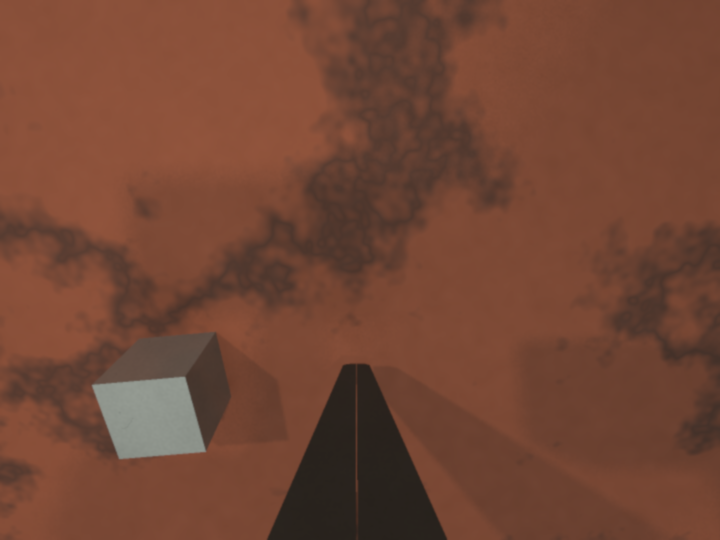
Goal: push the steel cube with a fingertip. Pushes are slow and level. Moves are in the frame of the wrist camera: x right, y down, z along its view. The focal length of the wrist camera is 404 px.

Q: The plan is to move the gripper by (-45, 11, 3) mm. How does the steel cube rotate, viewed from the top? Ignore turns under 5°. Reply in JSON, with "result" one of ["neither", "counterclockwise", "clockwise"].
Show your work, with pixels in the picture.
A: The push goes from (356, 371) to (187, 410).
In the picture, it goes mostly left.
The center of mass is at (170, 391). Projected to the push's height, it's at (173, 387).
The push's line passes below the center of mass.
Pushing left, below the center of mass, turns it clockwise.
Answer: {"result": "clockwise"}

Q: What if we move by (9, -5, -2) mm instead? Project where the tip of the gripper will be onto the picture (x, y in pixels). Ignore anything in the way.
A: (392, 353)

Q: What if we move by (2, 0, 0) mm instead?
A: (364, 371)
